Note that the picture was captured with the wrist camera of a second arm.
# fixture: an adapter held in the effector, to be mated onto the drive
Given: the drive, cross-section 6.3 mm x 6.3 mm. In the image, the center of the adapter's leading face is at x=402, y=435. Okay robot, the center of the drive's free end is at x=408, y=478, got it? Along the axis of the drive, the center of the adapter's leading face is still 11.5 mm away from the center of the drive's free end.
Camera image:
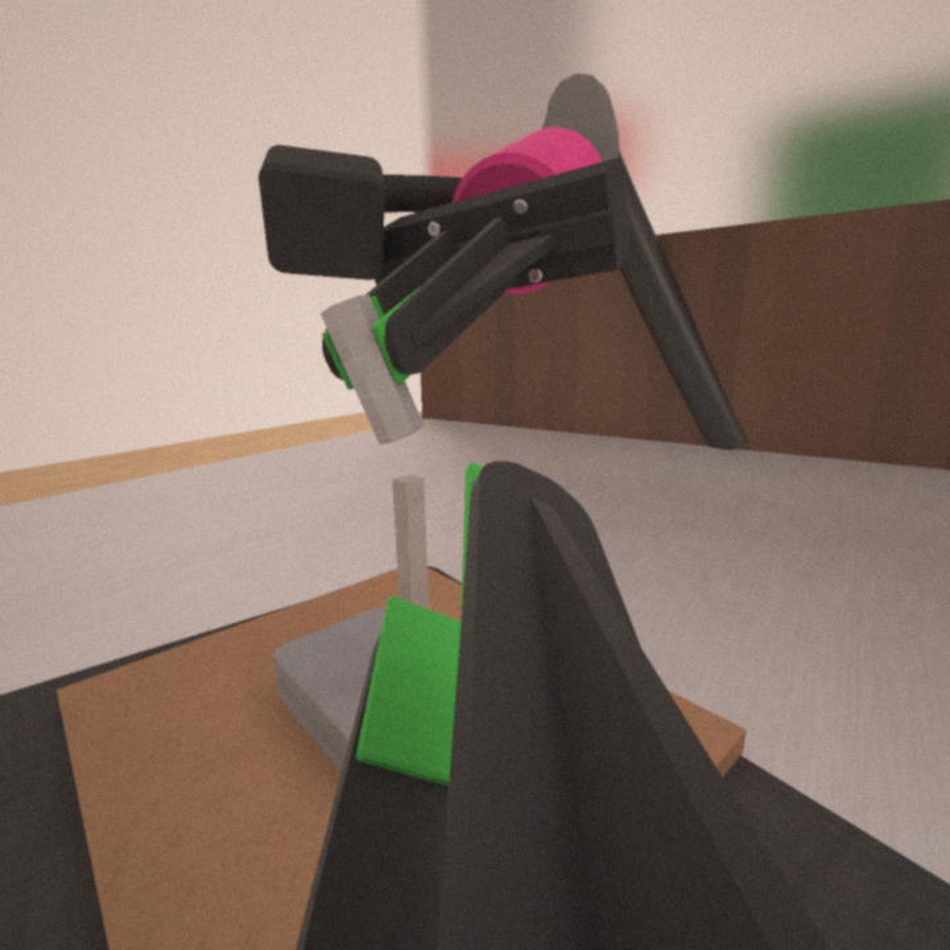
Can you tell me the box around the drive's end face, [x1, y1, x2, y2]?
[391, 474, 424, 483]

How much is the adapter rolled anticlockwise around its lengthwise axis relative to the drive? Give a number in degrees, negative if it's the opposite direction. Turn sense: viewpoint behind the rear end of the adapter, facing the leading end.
0

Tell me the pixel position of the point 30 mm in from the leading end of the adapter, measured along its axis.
x=353, y=325

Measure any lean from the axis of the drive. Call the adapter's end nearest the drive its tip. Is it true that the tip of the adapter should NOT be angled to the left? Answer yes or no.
no

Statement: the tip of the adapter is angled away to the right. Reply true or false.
true

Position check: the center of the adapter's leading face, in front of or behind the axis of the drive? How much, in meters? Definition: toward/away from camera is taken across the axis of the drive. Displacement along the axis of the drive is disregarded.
Behind, 0.0014 m

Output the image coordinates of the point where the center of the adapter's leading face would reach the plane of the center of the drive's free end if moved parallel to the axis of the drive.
x=404, y=477

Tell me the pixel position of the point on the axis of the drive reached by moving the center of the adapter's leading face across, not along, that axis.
x=405, y=436
